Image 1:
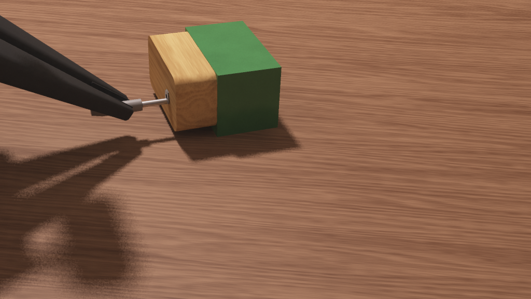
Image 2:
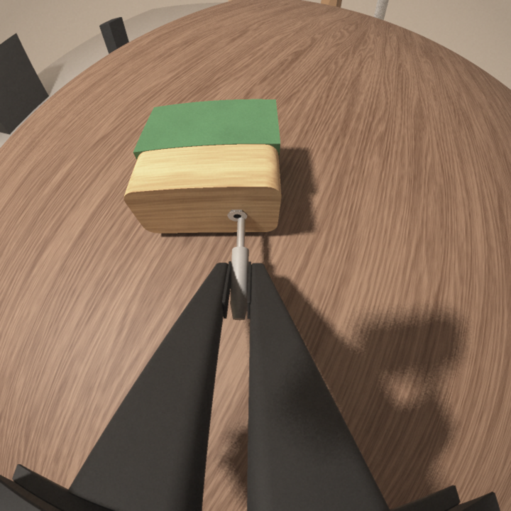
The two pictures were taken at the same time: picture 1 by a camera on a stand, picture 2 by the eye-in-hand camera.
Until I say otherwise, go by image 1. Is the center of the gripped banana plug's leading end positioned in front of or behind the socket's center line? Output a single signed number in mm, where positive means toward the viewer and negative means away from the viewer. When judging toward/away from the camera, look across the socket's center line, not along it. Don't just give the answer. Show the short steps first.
Image 1: tip at (167, 101), socket at (166, 96)
Image 2: tip at (241, 218), socket at (237, 216)
Let g be the gap along the axis, d the offset away from image 1's camera, and s the offset downward in image 1
s ≈ 2.8 mm
In image 1 it looks 0.0 mm out along the axis: 0.98 g + 0.2 d = 0.0
In image 2 it looks 2.2 mm across the axis (right is positive): -0.81 d + 0.58 s = 2.2
Solving: g = 0.1 mm, d = -0.7 mm
So: 0.7
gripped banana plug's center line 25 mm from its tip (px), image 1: (130, 106)
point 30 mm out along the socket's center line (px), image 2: (235, 271)
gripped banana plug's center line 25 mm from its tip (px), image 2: (240, 263)
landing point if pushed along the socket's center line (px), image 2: (241, 218)
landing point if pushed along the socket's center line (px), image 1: (167, 101)

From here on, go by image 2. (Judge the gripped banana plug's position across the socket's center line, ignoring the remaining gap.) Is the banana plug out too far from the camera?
Yes
